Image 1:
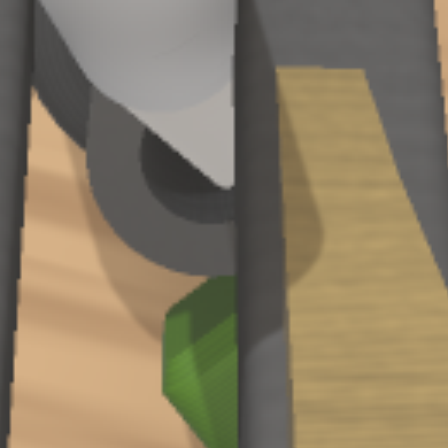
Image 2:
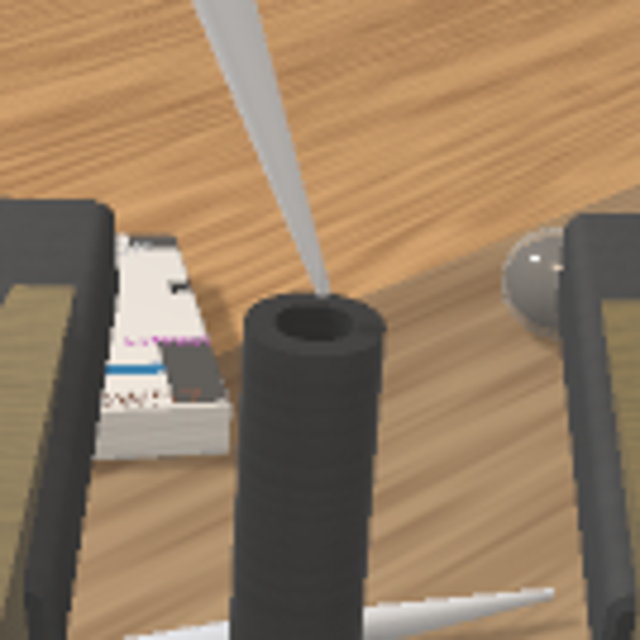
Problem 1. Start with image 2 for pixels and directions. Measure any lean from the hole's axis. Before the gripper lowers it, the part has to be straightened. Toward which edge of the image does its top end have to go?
Right
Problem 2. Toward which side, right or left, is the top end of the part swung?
left
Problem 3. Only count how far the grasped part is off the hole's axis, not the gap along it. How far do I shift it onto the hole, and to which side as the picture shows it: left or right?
0.9 mm to the left
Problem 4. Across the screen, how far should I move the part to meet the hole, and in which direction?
0.9 mm to the left
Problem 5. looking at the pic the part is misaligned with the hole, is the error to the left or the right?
to the right
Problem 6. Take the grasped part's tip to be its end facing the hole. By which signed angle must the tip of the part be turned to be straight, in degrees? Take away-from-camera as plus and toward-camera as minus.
+6°
